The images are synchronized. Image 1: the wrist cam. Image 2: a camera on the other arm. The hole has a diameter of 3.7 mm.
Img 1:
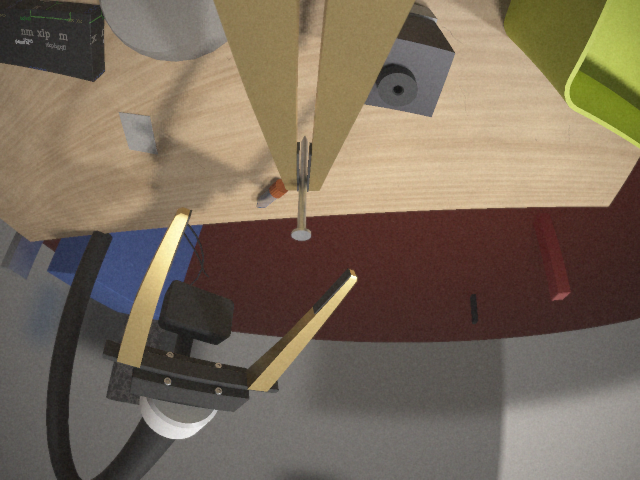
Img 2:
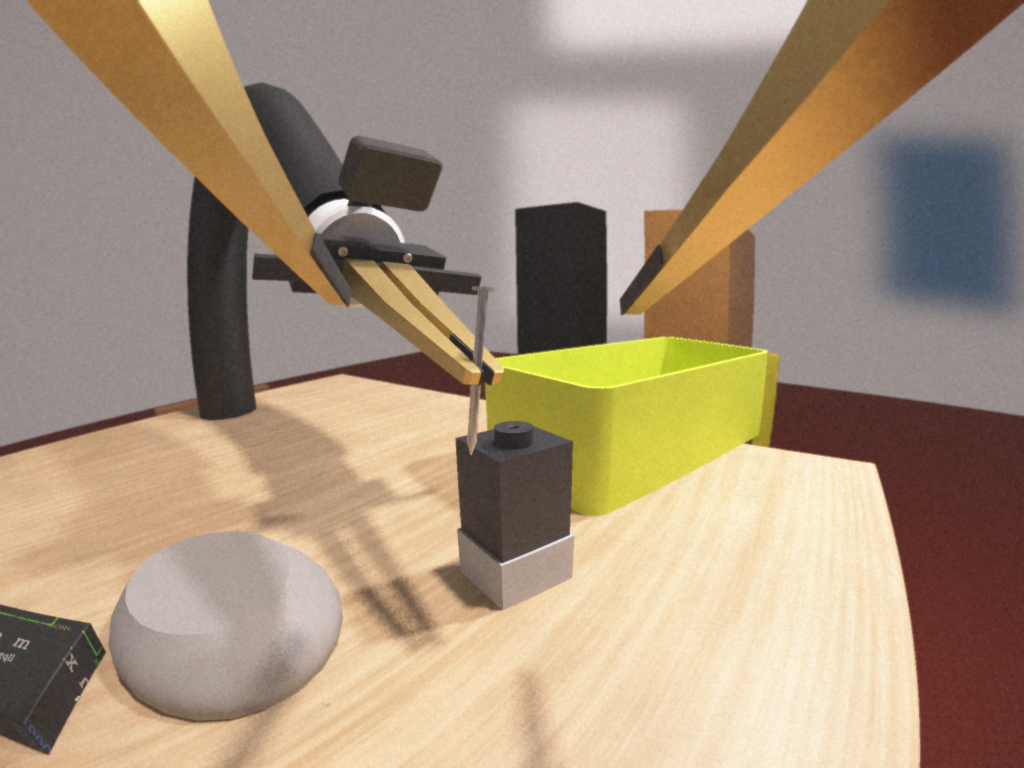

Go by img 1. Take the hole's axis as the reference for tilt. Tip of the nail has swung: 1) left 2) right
1
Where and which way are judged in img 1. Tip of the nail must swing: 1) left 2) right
2
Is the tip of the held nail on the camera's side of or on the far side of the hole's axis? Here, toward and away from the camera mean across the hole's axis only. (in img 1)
far side
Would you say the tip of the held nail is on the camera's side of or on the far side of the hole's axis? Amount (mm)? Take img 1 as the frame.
24.4 mm to the far side
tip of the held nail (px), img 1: (304, 135)
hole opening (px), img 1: (397, 90)
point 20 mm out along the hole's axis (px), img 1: (402, 119)
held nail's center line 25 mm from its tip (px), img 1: (303, 177)
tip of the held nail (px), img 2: (470, 454)
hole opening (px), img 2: (513, 426)
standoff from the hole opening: 4.6 mm
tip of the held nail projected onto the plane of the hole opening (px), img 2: (471, 468)
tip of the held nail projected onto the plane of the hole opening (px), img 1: (306, 129)
